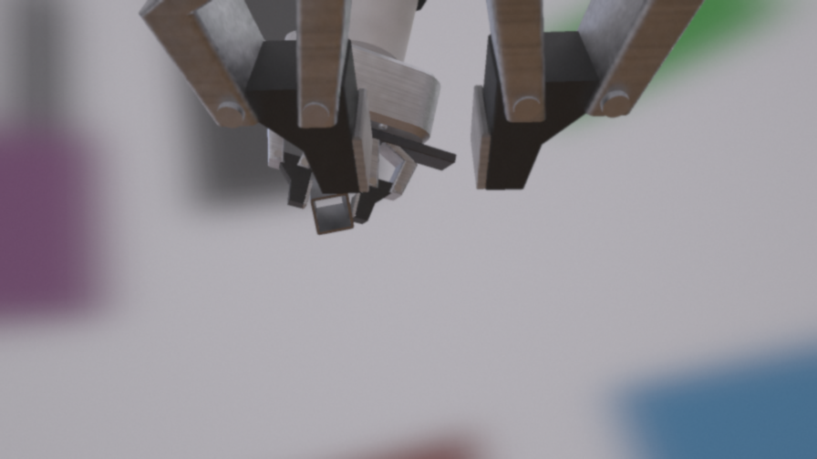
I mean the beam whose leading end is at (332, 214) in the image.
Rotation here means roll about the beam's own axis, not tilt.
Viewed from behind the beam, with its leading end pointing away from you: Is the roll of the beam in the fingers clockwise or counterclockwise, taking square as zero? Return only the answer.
clockwise
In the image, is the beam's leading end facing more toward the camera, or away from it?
toward
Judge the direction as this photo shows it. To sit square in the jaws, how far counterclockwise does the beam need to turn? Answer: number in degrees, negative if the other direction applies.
-26.1
